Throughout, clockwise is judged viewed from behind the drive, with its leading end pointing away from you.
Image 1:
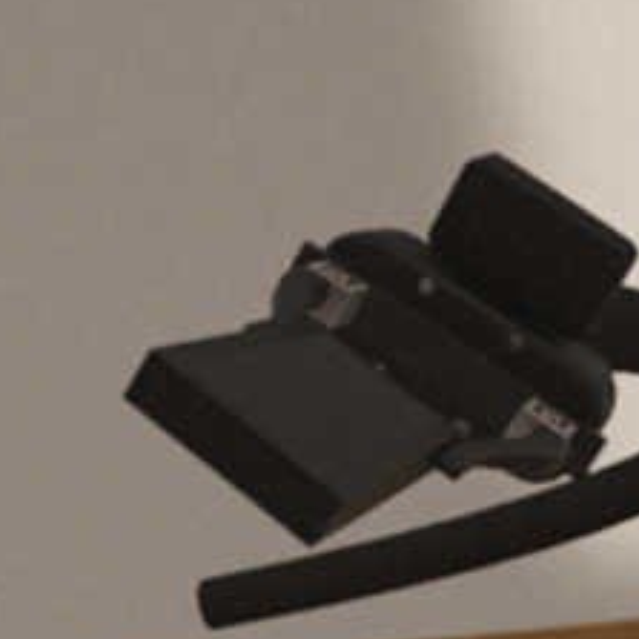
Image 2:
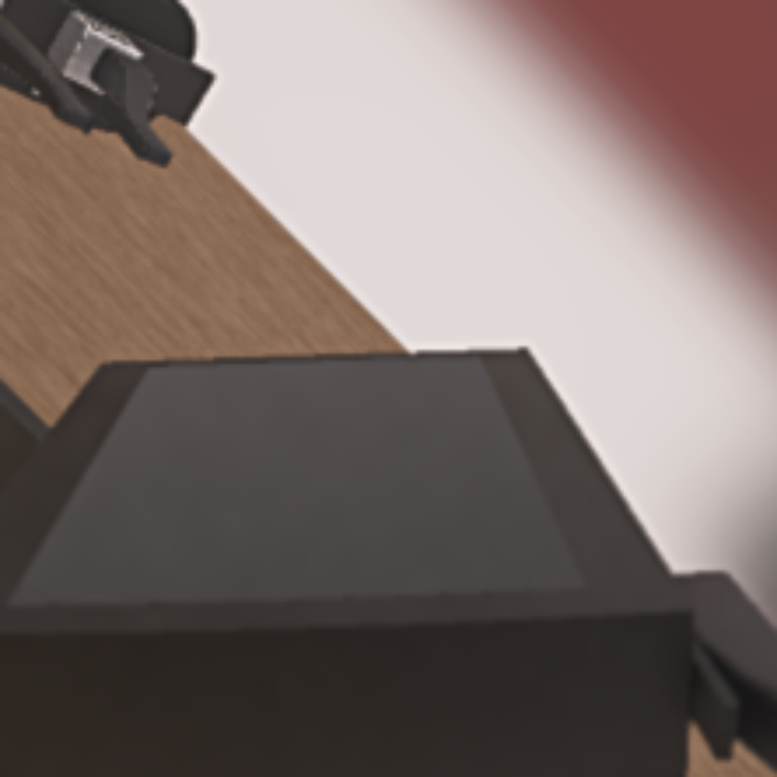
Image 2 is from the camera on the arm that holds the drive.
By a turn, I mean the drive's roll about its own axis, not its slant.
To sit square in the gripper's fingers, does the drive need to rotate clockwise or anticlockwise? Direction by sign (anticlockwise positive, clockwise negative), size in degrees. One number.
-3.1
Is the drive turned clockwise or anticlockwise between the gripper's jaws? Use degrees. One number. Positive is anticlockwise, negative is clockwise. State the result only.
3.1
